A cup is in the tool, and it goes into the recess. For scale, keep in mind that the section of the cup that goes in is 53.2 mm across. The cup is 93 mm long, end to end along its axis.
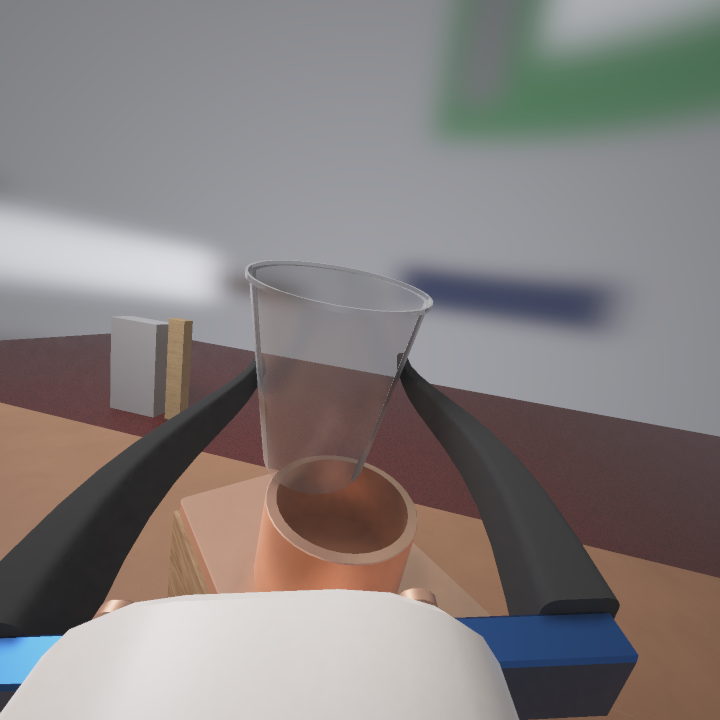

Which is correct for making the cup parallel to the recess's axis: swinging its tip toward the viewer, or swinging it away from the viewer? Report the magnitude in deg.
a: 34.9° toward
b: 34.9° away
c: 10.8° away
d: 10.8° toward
d
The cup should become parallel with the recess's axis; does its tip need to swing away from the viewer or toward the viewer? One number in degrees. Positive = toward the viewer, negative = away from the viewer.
10.8
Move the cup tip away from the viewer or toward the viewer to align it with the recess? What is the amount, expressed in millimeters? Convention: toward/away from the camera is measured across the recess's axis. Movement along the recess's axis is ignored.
18.4 mm toward
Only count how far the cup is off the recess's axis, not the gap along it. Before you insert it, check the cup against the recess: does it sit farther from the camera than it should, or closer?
Farther
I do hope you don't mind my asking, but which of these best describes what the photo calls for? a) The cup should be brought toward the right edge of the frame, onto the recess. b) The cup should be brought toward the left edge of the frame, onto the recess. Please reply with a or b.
a
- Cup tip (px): (314, 453)
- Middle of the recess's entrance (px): (343, 497)
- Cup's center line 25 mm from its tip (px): (321, 415)
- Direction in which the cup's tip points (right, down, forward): [-0.18, 0.89, 0.41]
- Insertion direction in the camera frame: [-0.21, 0.95, 0.24]
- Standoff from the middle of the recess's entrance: 9.1 mm
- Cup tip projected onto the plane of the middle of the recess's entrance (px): (312, 468)
